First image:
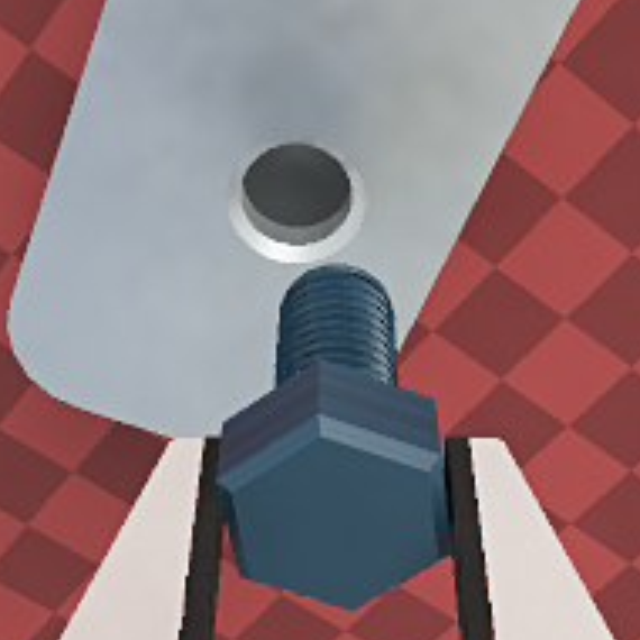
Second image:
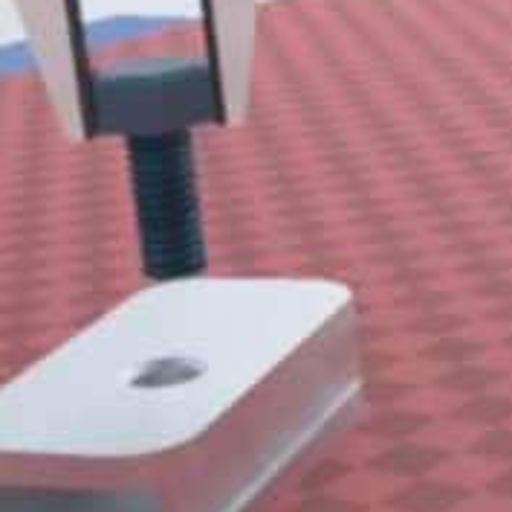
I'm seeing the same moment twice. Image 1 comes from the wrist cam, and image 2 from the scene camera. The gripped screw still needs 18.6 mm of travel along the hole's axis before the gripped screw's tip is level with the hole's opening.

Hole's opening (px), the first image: (296, 201)
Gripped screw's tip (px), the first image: (336, 312)
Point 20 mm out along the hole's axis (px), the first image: (291, 291)
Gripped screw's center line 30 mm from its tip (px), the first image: (336, 490)
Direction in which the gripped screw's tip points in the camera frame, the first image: [0.00, -0.60, 0.80]
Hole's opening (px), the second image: (164, 371)
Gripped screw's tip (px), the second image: (175, 271)
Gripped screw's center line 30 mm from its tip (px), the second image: (152, 95)
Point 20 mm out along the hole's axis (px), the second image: (149, 260)
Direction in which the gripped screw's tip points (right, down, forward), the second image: [0.09, 0.94, 0.32]
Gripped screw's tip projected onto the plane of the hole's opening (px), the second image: (189, 375)
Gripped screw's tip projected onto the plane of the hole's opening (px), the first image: (336, 227)

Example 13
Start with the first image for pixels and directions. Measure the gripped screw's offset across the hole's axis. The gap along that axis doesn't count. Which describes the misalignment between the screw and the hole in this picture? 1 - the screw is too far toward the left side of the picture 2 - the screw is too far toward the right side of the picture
2

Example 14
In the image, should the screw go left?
Yes

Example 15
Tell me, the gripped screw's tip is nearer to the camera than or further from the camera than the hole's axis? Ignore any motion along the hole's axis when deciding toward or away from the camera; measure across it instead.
Further

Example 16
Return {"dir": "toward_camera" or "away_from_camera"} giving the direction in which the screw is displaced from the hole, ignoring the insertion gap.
{"dir": "away_from_camera"}
